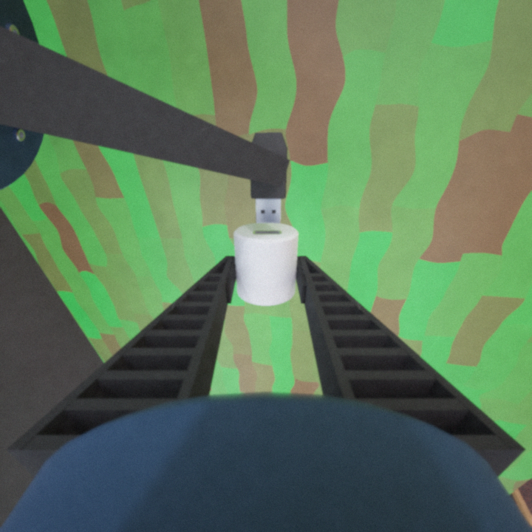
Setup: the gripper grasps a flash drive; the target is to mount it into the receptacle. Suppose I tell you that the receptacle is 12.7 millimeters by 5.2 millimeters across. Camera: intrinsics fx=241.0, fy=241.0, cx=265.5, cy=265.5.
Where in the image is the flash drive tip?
[268, 222]
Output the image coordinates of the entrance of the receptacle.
[267, 232]
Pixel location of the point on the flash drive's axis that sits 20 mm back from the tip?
[268, 179]
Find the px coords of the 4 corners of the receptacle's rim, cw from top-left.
[255, 230], [279, 230], [279, 233], [254, 233]
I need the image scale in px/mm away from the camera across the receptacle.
0.6
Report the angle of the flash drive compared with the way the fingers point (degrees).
73
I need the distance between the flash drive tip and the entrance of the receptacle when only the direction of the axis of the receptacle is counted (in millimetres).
6
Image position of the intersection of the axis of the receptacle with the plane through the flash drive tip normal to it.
[267, 220]
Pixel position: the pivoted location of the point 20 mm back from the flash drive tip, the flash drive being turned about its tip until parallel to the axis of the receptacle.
[268, 179]
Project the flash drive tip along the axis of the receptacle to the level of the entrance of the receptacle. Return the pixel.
[268, 233]
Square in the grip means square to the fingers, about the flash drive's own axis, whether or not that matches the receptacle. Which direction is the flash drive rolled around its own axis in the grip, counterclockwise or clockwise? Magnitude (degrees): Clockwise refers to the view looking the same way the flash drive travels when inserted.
13° clockwise
